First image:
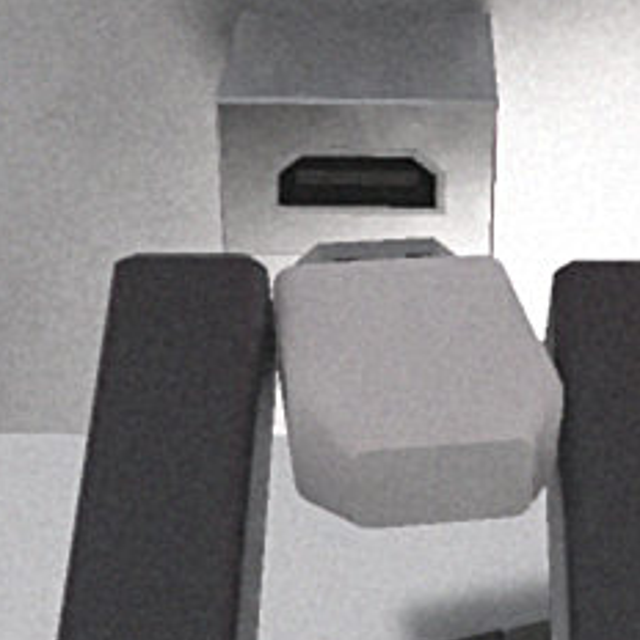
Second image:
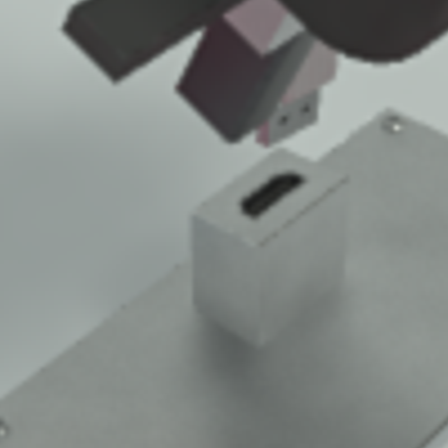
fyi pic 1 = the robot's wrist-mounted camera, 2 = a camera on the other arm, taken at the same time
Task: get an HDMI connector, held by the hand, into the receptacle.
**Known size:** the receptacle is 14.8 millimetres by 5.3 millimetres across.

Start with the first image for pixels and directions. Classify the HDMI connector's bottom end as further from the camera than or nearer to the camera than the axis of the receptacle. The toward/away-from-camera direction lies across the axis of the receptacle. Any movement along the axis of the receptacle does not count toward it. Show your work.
The first image: leading end at [375, 262], receptacle at [357, 181]
The second image: leading end at [283, 131], receptacle at [269, 193]
Let g be the gap along the axis, d the offset away from the first image's camera, and s the offset to the right in the first image
s ≈ 2.2 mm
In the first image it looks 6.7 mm out along the axis: 0.42 g + 0.91 d - 0.02 s = 6.7
In the second image it looks 10.9 mm out along the axis: 0.78 g - 0.44 d + 0.44 s = 10.9
Solving: g = 13.4 mm, d = 1.2 mm
Answer: Further
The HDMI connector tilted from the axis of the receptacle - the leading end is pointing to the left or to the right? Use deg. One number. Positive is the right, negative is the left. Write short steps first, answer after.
Leading end at [375, 262]
30 mm back along its center line: [431, 447]
If it were straight, that would be at [361, 468]
The difference has a component of 68.2 px to the right
At about 14.7 px/mm, that's 68.2 / 14.7 = 4.6 mm
Its rear end leans asin(4.6 / 30) = 9° that way, so its leading end points to the left
Answer: -9
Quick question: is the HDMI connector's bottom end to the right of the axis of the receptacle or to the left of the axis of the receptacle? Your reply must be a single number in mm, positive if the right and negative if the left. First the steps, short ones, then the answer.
Leading end at [375, 262], receptacle at [357, 181]
Gap along the axis ≈ 13.3 mm
Pushed straight in, it lands at [380, 195]
Its miss has a component of 24.3 px to the right
Scale that way ≈ 10.85 px/mm
Offset = 24.3 / 10.85 = 2.2 mm
Answer: 2.2
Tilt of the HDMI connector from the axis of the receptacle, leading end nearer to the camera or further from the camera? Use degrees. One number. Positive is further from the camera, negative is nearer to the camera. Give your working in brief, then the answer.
Leading end at [375, 262]
30 mm back along its center line: [431, 447]
If it were straight, that would be at [361, 468]
The difference has a component of 23.4 px nearer to the camera
At about 12.02 px/mm, that's 23.4 / 12.02 = 1.9 mm
Its rear end leans asin(1.9 / 30) = 4° that way, so its leading end points further from the camera
Answer: 4
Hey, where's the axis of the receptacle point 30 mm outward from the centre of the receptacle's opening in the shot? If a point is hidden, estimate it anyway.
[339, 349]
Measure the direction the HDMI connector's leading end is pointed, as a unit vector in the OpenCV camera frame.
[-0.16, -0.45, 0.88]
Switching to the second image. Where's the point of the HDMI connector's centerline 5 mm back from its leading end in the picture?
[285, 106]
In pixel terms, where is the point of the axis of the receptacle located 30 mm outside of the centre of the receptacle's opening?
[269, 55]
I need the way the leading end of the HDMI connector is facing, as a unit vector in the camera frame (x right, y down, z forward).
[-0.07, 0.86, 0.50]
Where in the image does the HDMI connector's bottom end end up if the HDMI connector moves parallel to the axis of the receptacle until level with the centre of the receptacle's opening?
[283, 190]
